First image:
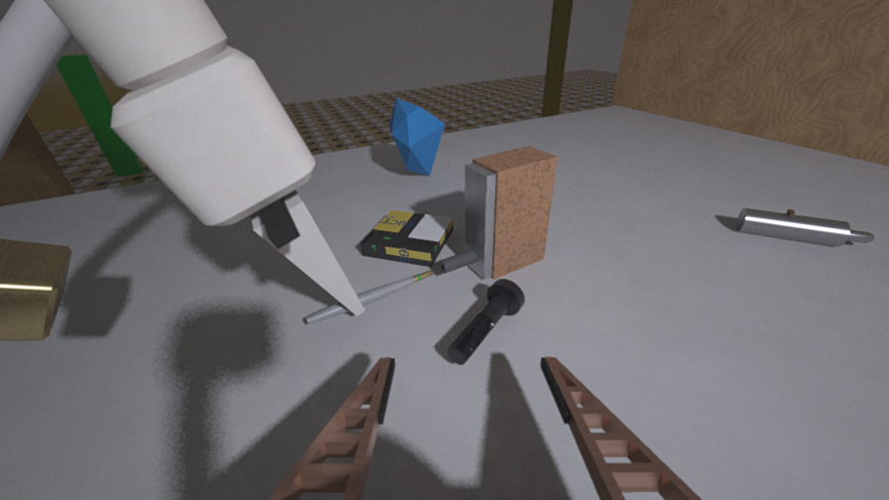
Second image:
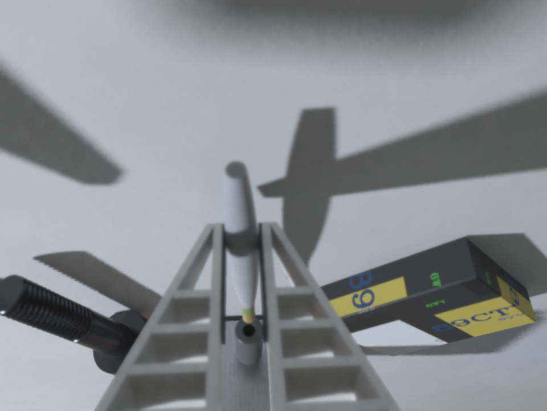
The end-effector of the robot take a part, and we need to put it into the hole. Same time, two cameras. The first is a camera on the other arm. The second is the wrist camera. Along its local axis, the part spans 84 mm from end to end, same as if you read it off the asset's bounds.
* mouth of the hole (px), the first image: [442, 267]
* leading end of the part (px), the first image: [432, 272]
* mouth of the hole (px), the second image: [249, 330]
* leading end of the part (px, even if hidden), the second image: [249, 318]
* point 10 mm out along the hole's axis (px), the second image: [249, 320]
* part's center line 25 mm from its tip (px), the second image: [246, 289]
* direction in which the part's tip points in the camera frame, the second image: [-0.01, 0.52, 0.86]
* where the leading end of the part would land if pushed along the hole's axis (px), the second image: [249, 326]
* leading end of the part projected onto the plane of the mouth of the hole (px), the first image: [442, 268]

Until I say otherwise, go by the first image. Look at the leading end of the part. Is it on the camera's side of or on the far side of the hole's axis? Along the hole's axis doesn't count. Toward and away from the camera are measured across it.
far side

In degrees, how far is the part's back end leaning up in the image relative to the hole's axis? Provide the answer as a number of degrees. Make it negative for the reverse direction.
-1

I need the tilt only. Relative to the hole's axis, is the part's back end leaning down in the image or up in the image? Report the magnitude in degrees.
1 degree down

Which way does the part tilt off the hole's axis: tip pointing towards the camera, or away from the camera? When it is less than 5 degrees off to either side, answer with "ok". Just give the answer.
ok

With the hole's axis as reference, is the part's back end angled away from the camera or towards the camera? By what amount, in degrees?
1 degree towards

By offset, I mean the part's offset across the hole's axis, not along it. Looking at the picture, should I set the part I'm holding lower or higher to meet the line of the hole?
higher

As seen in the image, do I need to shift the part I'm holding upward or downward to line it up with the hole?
upward
